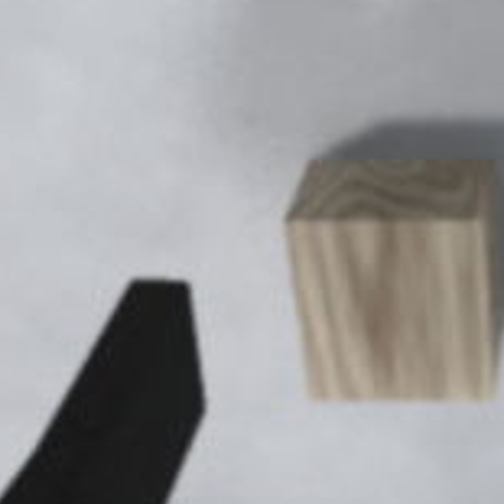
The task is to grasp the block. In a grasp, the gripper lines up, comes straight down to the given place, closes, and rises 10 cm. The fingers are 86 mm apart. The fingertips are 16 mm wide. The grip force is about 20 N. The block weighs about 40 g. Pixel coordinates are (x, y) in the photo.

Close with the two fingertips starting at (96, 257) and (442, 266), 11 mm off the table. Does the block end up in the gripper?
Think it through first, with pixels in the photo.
Way in: a finger hits the block at (439, 335).
Answer: No
